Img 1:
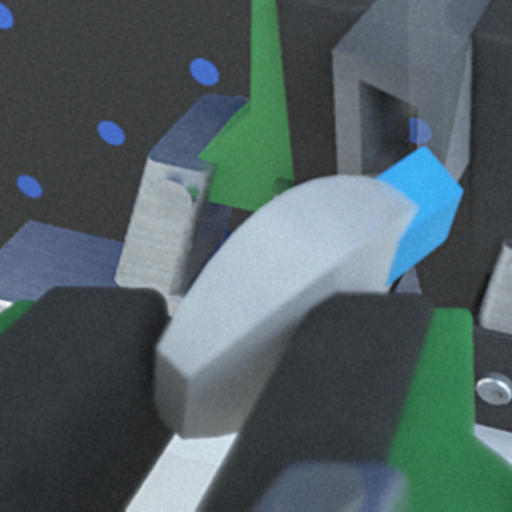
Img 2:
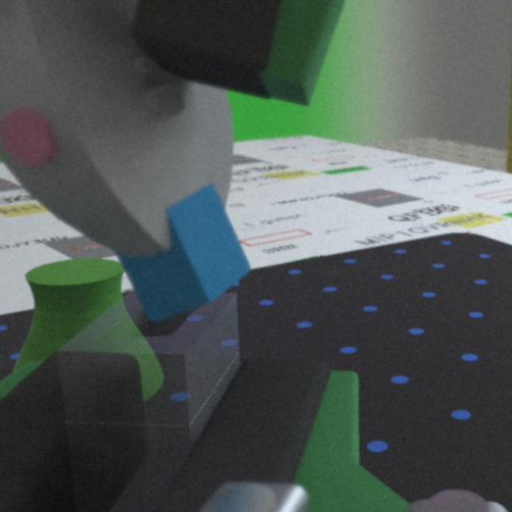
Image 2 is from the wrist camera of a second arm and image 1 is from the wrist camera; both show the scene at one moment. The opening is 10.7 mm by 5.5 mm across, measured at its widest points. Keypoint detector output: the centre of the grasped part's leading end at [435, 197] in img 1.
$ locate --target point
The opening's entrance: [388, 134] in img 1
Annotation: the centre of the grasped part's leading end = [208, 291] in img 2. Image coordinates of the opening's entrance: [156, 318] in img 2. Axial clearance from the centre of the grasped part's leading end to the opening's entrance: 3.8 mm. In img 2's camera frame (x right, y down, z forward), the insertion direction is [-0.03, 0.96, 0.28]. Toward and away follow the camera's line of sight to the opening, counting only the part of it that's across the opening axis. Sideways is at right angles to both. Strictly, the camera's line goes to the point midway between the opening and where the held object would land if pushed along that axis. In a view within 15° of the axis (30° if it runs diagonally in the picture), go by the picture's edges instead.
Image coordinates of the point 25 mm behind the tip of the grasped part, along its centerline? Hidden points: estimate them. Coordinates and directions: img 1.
[215, 361]

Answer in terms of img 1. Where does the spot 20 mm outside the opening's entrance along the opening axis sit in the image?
[293, 272]

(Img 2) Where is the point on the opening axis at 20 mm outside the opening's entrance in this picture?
[138, 94]

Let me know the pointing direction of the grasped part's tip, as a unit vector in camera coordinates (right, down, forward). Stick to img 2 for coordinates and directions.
[0.33, 0.90, 0.29]

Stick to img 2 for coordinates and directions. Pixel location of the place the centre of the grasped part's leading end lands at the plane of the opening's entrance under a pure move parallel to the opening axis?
[211, 333]

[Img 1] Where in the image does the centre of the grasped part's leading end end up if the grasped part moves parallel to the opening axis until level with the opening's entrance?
[448, 173]

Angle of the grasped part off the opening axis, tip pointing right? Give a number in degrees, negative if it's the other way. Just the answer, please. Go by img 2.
20

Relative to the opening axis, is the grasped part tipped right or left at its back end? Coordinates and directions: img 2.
left

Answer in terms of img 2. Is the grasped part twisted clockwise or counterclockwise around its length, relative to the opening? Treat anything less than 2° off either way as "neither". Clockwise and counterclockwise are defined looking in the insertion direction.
clockwise

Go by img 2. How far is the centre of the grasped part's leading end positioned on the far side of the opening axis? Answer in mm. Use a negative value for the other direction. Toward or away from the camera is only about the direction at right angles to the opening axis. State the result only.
-4.8

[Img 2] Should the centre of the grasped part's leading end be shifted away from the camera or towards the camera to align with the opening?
away
